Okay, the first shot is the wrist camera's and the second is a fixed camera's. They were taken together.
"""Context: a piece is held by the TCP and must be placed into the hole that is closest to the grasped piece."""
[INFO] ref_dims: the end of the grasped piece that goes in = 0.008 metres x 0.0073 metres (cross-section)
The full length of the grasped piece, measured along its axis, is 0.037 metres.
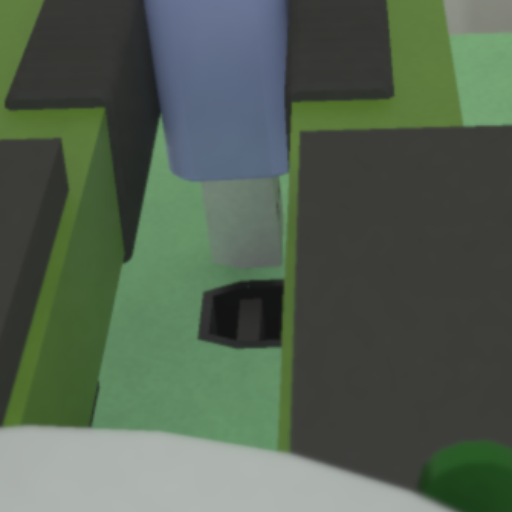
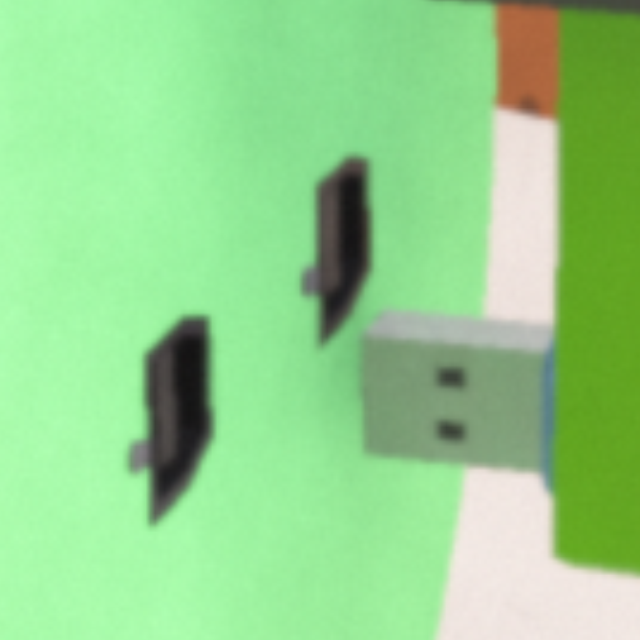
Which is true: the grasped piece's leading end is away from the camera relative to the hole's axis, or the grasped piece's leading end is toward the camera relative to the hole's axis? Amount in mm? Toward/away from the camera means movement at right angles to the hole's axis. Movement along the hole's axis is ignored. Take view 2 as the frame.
away, 3.6 mm
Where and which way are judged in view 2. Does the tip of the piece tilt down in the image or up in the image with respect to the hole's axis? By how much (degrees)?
down, 1 deg
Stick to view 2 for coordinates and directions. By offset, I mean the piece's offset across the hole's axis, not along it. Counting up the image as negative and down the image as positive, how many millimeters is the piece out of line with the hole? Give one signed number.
+7.7 mm
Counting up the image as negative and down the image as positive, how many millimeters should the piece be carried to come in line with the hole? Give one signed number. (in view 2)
-7.7 mm
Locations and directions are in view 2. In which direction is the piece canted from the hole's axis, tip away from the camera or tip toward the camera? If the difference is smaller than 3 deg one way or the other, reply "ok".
ok
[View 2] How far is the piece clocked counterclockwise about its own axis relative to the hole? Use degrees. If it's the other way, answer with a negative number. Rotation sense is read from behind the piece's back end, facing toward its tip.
0
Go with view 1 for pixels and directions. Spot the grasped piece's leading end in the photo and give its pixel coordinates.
[248, 245]
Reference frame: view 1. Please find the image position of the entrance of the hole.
[248, 313]
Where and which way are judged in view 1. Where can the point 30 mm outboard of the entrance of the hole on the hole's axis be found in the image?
[223, 55]
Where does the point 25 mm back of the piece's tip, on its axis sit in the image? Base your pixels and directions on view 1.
[223, 40]
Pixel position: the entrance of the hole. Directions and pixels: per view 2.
[343, 241]
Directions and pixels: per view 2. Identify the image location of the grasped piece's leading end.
[379, 373]
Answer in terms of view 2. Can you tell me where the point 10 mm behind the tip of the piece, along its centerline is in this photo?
[537, 388]
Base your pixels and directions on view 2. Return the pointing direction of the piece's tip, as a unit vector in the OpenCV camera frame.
[-0.90, -0.12, 0.41]
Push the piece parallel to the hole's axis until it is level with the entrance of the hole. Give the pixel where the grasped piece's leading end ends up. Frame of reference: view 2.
[347, 369]
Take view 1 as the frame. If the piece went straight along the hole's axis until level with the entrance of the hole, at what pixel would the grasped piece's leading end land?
[250, 261]
